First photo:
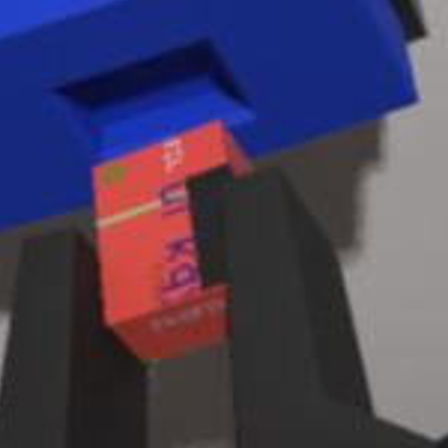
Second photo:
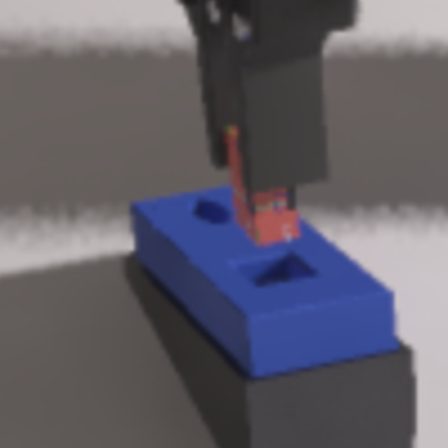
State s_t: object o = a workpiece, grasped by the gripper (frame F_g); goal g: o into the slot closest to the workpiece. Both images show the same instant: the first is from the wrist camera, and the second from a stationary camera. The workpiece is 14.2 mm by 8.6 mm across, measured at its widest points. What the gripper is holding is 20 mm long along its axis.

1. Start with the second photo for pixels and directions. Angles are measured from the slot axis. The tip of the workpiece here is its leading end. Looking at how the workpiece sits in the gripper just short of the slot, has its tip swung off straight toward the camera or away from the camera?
Its tip has swung 5° away from the camera.
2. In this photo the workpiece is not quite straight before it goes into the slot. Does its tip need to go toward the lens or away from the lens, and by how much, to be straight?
Toward the lens, 5°
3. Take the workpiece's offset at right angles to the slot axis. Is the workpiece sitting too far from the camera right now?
No
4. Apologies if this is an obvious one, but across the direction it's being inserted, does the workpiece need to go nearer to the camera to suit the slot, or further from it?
further
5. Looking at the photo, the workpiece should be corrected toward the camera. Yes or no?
No
